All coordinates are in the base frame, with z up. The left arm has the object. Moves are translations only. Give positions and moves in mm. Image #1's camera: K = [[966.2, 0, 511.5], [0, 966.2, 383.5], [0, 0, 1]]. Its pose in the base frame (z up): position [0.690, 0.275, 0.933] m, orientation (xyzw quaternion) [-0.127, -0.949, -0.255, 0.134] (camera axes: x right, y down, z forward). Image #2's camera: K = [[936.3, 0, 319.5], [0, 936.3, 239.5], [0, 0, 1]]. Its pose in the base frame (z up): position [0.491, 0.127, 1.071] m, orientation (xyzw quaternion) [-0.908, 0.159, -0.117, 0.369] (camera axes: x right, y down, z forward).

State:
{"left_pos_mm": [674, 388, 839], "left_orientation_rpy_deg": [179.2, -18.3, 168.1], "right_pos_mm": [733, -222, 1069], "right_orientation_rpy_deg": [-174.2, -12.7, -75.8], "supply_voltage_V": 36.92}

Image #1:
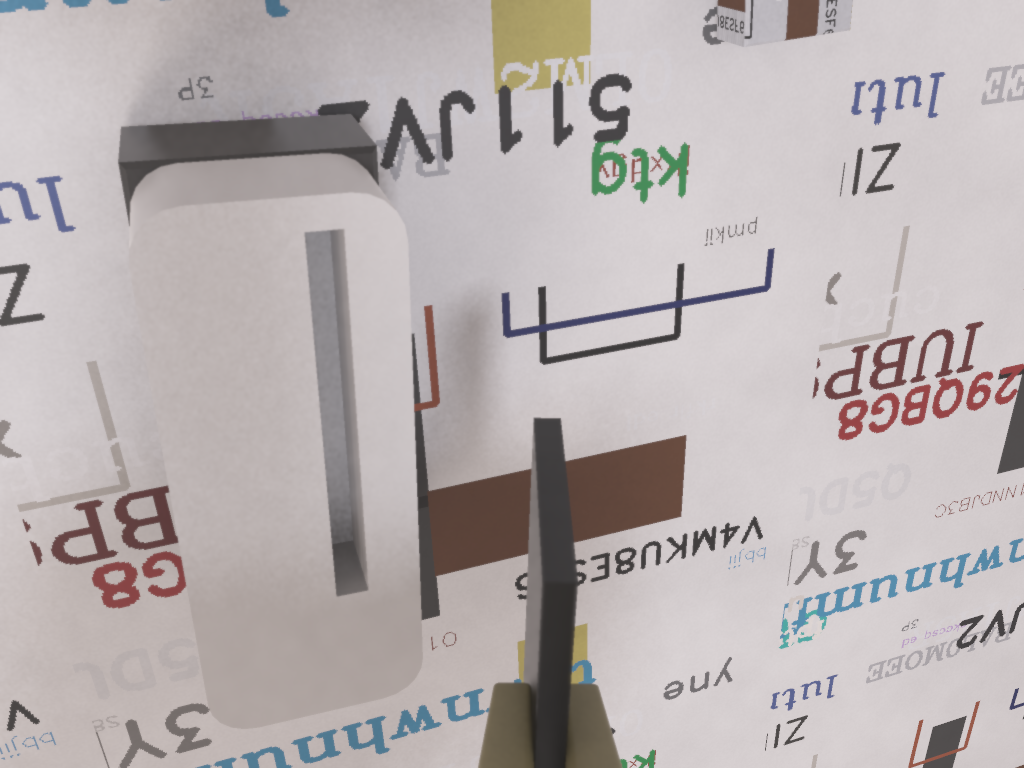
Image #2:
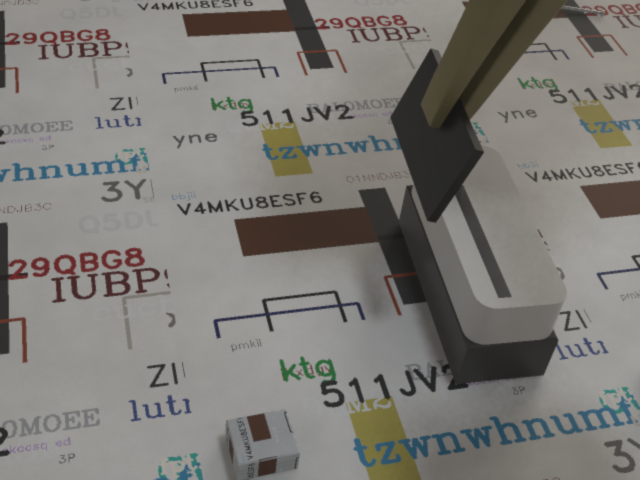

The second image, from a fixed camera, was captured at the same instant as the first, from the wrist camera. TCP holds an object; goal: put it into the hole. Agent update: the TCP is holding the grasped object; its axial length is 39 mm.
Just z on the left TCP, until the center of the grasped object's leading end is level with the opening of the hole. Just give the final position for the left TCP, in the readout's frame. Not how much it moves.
[674, 388, 818]
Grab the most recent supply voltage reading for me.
36.92 V
